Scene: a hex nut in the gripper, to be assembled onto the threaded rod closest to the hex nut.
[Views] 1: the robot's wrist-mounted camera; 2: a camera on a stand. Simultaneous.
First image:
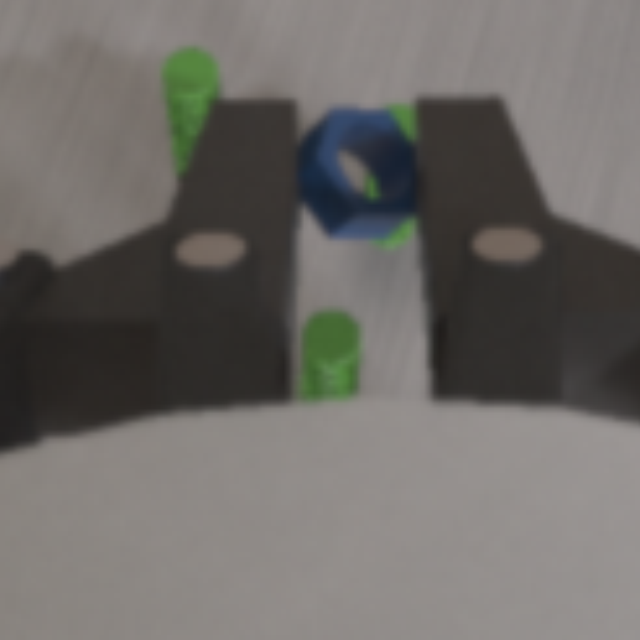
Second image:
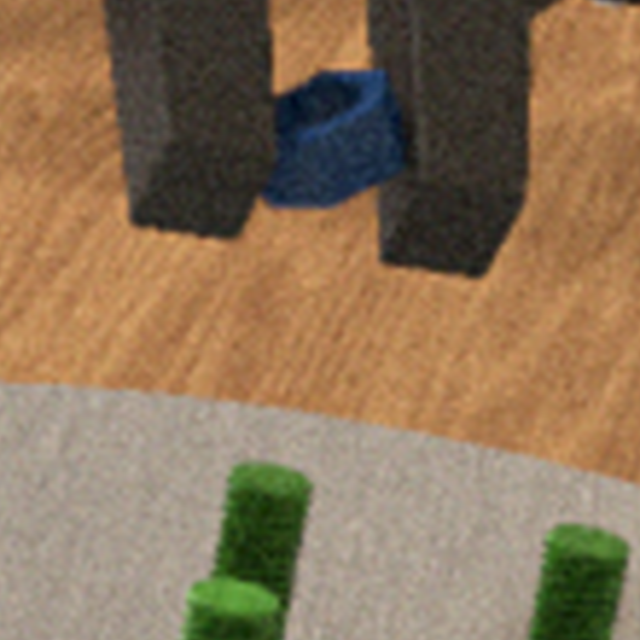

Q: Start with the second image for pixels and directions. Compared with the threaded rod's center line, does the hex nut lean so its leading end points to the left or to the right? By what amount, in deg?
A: 28° right
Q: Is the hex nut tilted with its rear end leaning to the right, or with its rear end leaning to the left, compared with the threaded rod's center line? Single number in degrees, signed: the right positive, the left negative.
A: -28
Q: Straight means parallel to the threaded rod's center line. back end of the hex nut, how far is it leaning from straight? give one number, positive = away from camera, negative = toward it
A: -11°
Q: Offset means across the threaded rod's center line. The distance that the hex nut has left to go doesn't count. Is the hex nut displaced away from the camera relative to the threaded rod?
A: No
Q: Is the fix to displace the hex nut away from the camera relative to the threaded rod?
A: Yes
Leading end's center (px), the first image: [341, 188]
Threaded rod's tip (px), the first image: [332, 336]
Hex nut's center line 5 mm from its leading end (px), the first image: [374, 161]
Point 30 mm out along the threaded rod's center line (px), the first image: [340, 193]
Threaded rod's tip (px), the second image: [271, 476]
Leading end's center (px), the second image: [339, 173]
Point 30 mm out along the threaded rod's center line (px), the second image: [350, 53]
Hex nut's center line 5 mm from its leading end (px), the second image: [315, 107]
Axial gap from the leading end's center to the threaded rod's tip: 22.9 mm
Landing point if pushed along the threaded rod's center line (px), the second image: [278, 498]
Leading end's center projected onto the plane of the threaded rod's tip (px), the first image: [335, 296]
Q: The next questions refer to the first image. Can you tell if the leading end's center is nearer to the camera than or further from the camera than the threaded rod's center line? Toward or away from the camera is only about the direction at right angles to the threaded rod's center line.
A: Further
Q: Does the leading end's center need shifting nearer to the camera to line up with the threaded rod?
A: Yes
